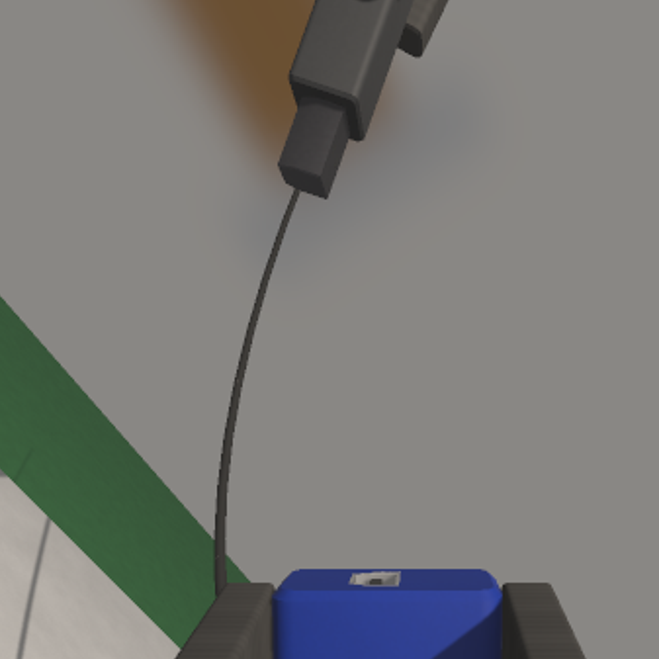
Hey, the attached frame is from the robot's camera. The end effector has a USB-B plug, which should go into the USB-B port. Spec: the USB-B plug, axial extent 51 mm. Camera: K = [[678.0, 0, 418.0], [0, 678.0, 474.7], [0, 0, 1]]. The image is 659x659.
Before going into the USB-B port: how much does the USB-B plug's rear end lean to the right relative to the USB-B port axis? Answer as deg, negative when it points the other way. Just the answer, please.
19.8
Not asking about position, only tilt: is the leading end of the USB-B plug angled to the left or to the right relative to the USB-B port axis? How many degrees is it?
19.8 degrees left
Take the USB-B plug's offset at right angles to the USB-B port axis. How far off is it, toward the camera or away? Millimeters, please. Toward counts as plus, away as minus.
+12 mm
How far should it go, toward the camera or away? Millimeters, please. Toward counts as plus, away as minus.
-12 mm
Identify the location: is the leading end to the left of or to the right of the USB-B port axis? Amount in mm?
12 mm left
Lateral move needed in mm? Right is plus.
12 mm
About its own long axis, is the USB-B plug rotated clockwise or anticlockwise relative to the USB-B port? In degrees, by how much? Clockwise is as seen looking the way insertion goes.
1.6 degrees clockwise
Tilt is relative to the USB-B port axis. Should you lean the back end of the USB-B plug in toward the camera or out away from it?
toward
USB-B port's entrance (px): (375, 579)
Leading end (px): (302, 182)
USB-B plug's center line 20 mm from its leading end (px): (343, 66)
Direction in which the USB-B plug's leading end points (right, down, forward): [-0.33, 0.94, -0.04]
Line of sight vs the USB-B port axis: 75.9 degrees
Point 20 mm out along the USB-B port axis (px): (374, 473)
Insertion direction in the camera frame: [0.00, 1.00, 0.10]
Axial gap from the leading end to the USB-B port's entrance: 68 mm
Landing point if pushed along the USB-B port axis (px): (308, 598)
